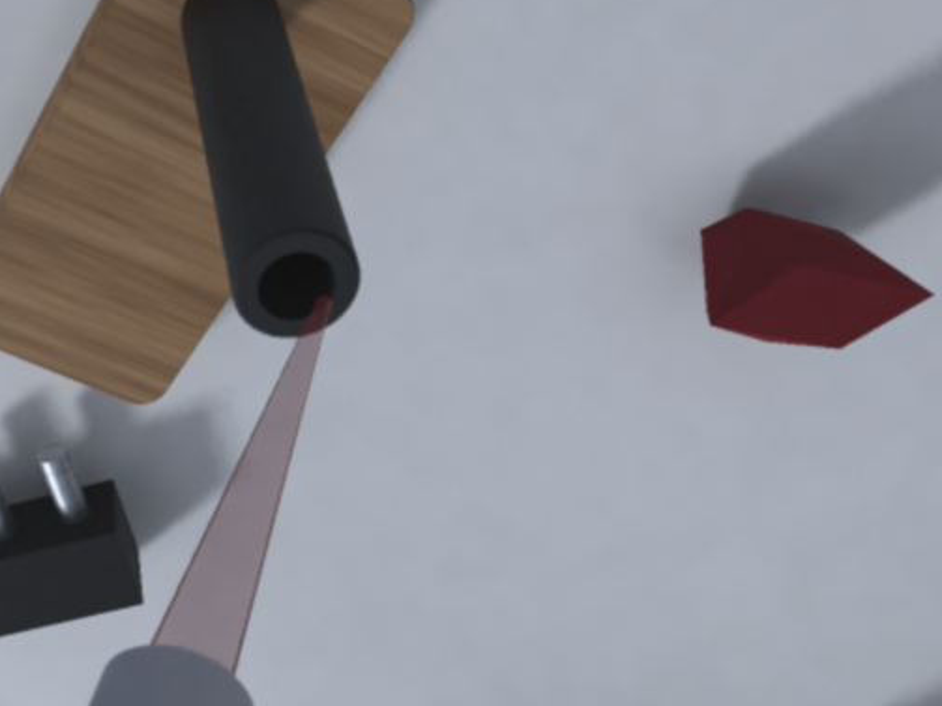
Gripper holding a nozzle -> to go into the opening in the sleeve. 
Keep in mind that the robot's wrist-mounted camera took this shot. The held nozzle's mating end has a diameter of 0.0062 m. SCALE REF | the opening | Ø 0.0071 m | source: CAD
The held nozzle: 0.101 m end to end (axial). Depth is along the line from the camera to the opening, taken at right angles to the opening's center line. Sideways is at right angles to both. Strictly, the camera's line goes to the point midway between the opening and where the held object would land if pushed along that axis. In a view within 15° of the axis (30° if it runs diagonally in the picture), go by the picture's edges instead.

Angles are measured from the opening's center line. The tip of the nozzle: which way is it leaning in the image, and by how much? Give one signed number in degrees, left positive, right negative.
-19°

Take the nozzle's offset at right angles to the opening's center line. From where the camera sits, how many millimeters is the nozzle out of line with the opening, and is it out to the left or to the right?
1.9 mm, to the right

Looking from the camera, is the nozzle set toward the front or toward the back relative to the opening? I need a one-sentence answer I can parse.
It is set toward the front.

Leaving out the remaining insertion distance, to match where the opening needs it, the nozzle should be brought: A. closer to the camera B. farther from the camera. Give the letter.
B
